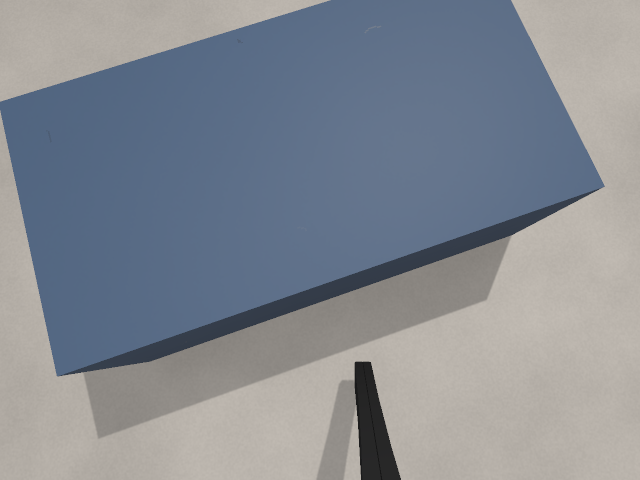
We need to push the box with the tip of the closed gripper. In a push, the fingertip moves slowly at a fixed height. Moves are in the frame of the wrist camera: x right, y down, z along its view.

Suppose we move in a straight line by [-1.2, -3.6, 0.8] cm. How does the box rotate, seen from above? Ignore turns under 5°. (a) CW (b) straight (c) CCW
b

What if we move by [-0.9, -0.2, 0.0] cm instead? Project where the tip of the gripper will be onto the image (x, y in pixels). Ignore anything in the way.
[328, 364]

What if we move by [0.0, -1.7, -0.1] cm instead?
[362, 305]
